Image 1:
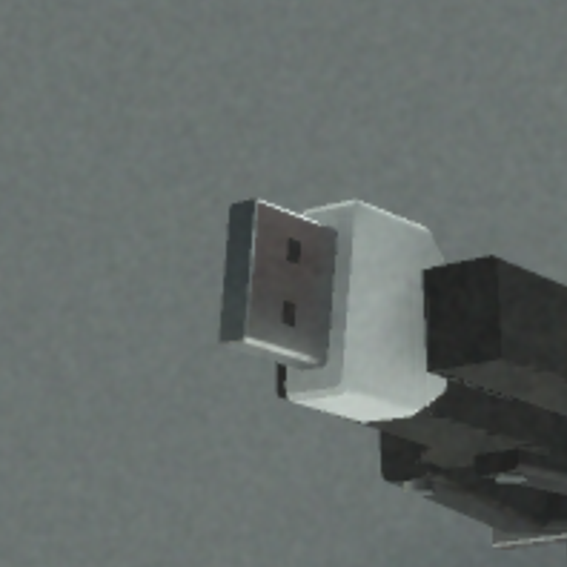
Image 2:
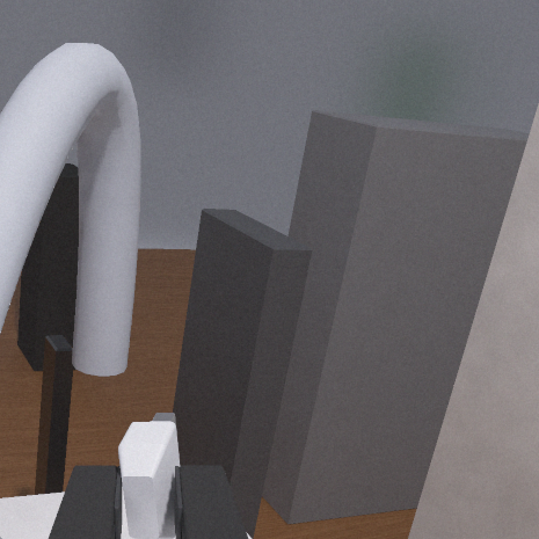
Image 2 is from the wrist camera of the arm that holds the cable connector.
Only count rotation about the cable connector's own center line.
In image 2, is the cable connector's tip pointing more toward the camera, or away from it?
away
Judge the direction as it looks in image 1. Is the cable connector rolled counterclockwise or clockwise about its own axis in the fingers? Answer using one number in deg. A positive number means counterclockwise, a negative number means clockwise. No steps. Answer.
-6
